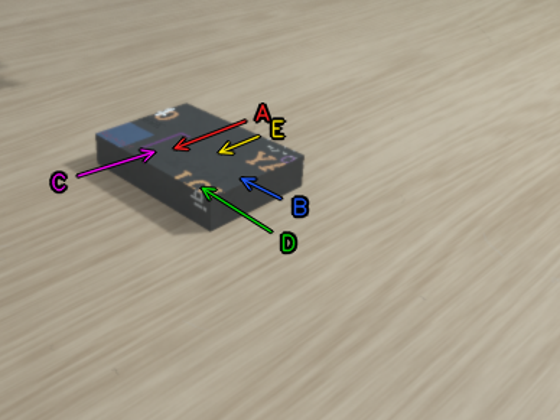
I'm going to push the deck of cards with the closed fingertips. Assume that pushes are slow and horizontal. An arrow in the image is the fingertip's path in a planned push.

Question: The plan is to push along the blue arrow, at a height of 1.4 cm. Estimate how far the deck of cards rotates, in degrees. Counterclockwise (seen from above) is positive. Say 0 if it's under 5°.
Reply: 0
